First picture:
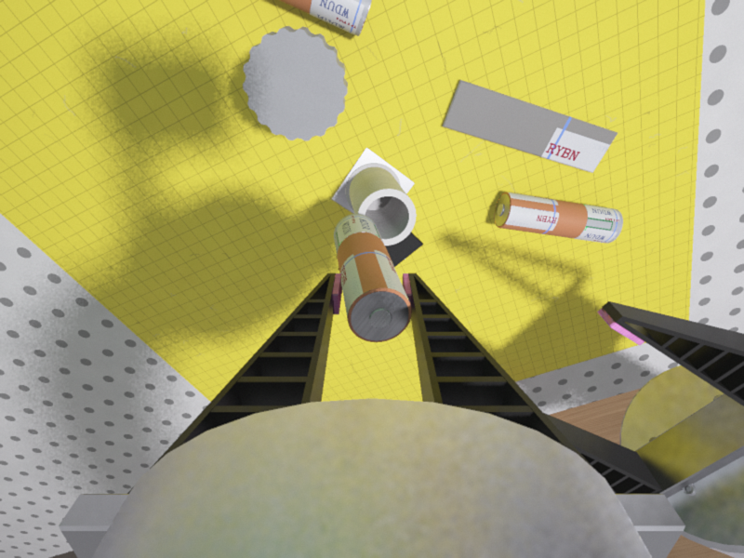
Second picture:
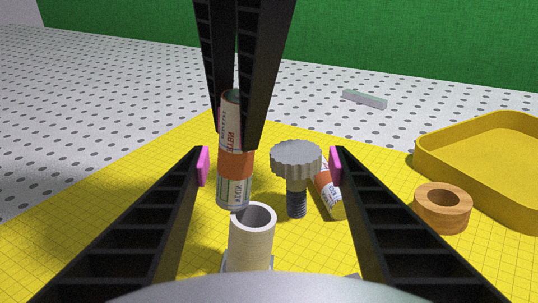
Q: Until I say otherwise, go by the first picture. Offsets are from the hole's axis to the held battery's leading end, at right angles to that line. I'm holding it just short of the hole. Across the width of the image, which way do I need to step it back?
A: To the right.
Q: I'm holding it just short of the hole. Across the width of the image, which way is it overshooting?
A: To the left.
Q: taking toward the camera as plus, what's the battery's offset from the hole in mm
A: -1.0 mm
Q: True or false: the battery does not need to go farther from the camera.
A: True
